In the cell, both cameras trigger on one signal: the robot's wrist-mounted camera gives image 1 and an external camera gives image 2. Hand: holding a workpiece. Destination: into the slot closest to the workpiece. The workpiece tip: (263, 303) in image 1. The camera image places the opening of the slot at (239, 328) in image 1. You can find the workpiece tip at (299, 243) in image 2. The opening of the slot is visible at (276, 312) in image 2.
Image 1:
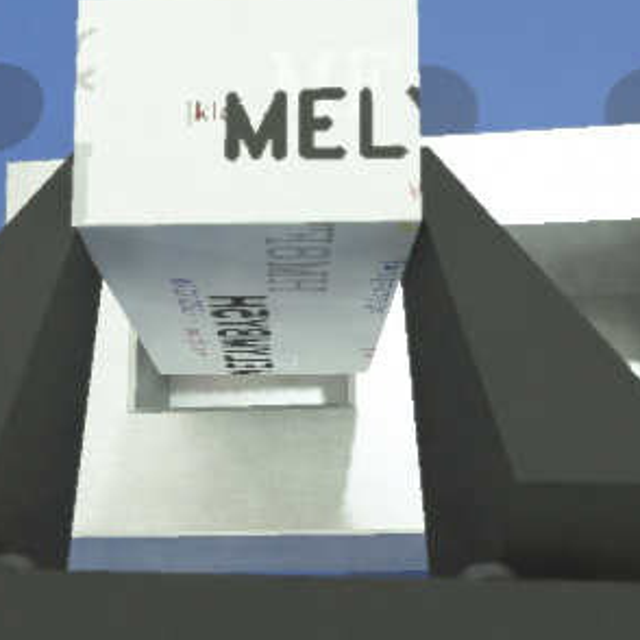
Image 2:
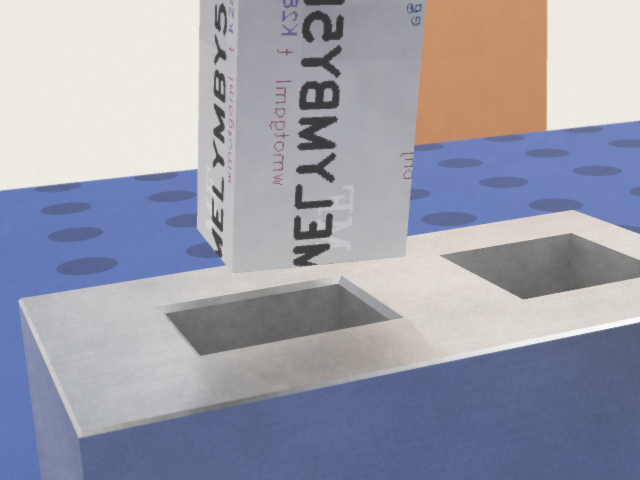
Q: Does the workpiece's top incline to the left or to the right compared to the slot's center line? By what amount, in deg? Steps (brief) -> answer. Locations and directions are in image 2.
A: Tip at (299, 243)
30 mm back along its center line: (305, 104)
If it were straight, that would be at (291, 102)
The difference has a component of 13.7 px to the right
At about 4.89 px/mm, that's 13.7 / 4.89 = 2.8 mm
Its top leans asin(2.8 / 30) = 5° that way, so its tip points to the left
Final answer: Right, 5 degrees
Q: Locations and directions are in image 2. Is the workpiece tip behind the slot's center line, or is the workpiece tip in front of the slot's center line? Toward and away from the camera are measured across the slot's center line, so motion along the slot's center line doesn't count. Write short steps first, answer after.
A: Image 2: tip at (299, 243), slot at (276, 312)
Image 1: tip at (263, 303), slot at (239, 328)
Let g be the gap along the axis, d the offset away from image 2's camera, and s the offset to the right in image 2
s ≈ 5.7 mm
In image 2 it looks 14.3 mm out along the axis: 0.94 g + 0.33 d = 14.3
In image 1 it looks 3.0 mm out along the axis: 0.33 g + 0.76 d - 0.56 s = 3.0
Solving: g = 14.6 mm, d = 1.8 mm
Final answer: Behind
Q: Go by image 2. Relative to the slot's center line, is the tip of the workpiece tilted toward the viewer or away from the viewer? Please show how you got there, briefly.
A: If it were straight, the workpiece would be seen about 74° from end-on
It's seen about 70° from end-on
Its top leans 74 - 70 = 4° toward the viewer, so its tip points away from the viewer
Final answer: Away
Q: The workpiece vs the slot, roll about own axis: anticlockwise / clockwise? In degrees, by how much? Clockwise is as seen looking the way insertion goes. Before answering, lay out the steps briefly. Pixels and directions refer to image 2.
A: Across its tip, its midline runs from (213, 250) to (379, 235)
Matched to the slot, that would run from (214, 250) to (378, 235)
So it's rolled about 1° clockwise
Final answer: Clockwise, 1 degree
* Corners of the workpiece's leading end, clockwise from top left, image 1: (163, 235), (366, 232), (367, 373), (160, 374)
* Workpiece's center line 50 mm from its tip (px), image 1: (255, 219)
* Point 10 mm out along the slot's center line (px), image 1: (234, 311)
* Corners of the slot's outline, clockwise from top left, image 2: (164, 307), (337, 277), (394, 316), (202, 352)
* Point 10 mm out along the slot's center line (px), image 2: (273, 267)
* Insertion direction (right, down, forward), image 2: [0.05, 0.96, 0.27]
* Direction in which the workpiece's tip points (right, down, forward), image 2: [-0.05, 0.94, 0.34]
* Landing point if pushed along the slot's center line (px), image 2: (302, 307)
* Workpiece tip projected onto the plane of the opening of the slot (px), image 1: (270, 328)
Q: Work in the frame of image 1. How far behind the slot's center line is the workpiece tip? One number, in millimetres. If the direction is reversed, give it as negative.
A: -1.8
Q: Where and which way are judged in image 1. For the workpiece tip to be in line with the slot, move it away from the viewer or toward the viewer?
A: Away
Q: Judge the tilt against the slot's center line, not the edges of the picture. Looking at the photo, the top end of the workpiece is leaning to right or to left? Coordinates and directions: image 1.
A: right
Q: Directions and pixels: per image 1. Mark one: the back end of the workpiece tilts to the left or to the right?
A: right
